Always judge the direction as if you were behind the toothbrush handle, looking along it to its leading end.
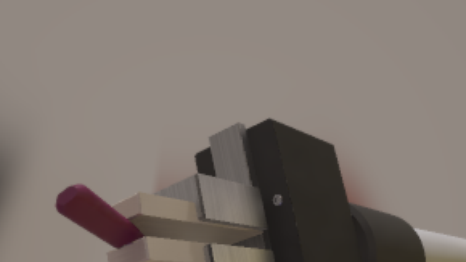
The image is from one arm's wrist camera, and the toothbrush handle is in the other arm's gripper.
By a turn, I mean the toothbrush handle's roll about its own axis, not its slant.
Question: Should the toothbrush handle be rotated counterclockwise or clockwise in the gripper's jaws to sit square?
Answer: counterclockwise
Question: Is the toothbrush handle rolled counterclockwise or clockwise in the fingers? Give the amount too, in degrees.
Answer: 25 degrees clockwise
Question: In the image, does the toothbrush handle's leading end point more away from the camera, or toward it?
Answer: toward
